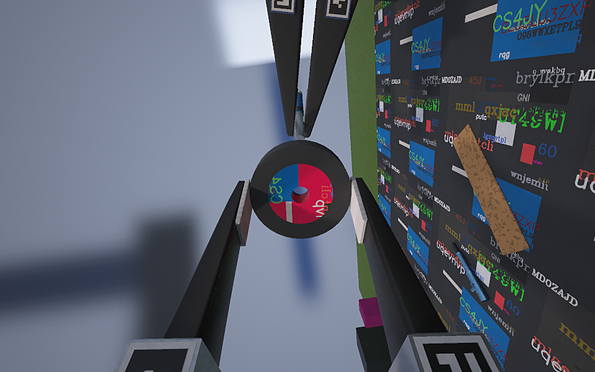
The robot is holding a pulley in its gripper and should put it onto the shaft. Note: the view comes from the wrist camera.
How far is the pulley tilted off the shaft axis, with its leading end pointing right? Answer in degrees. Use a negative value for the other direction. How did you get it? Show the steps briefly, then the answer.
Leading end at (300, 186)
10 mm back along its center line: (300, 194)
If it were straight, that would be at (300, 197)
The difference has a component of 0.0 px left
At about 2.2 px/mm, that's 0.0 / 2.2 = 0.0 mm
Its rear end leans asin(0.0 / 10) = 0° that way
Final answer: 0
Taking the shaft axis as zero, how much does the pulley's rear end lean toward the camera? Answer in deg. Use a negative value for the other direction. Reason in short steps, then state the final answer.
Leading end at (300, 186)
10 mm back along its center line: (300, 194)
If it were straight, that would be at (300, 197)
The difference has a component of 3.0 px toward the camera
At about 1.84 px/mm, that's 3.0 / 1.84 = 1.6 mm
Its rear end leans asin(1.6 / 10) = 9° that way, so its leading end points away from the camera
Final answer: 9
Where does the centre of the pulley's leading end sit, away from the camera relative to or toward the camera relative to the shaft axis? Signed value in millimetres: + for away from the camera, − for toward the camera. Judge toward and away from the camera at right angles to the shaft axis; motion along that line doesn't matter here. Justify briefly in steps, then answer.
Leading end at (300, 186), shaft at (299, 139)
Gap along the axis ≈ 72.1 mm
Pushed straight on, it lands at (299, 134)
Its miss has a component of 5.5 px toward the camera
Scale that way ≈ 1.31 px/mm
Offset = 5.5 / 1.31 = 4.2 mm
Final answer: -4.2
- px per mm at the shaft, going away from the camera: 1.3
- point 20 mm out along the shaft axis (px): (300, 151)
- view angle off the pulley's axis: 22°
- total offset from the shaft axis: 4.2 mm
